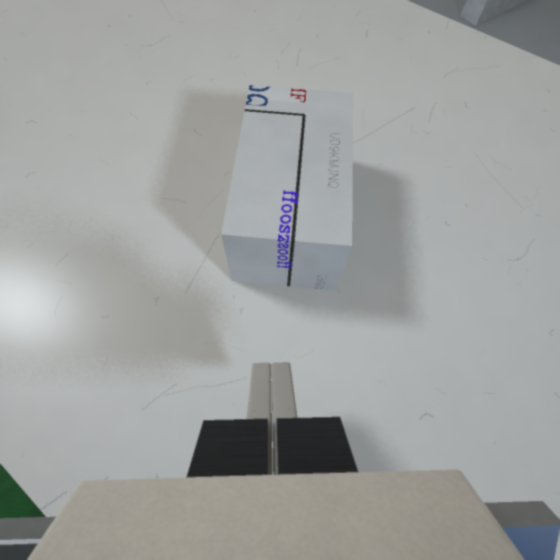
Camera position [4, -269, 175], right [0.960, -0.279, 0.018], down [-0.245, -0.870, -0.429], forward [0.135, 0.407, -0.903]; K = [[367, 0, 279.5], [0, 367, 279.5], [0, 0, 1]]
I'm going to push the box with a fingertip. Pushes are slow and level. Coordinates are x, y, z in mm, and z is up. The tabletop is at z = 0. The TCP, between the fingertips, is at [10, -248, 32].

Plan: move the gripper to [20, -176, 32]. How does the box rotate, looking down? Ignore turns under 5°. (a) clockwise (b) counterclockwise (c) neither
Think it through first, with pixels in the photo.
The push goes from [271, 389] to [250, 229].
In the photo, it goes mostly up.
The center of mass is at [292, 187]. Projected to the push's height, it's at [293, 175].
The push's line passes left of the center of mass.
Pushing up, left of the center of mass, turns it clockwise.
Answer: a

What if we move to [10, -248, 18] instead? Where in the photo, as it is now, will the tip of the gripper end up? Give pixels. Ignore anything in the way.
[271, 394]

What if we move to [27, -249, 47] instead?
[320, 371]

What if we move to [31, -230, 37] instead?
[312, 327]
